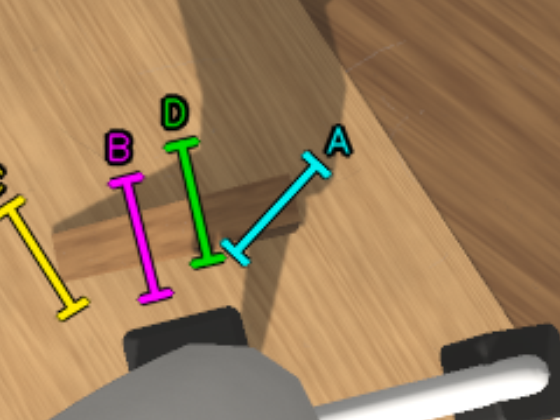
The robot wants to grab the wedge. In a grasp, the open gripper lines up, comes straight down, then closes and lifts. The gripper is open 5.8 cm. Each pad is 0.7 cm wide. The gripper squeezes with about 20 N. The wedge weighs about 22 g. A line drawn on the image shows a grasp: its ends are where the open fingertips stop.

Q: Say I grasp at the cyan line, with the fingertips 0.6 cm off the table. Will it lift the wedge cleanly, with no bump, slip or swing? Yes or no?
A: No
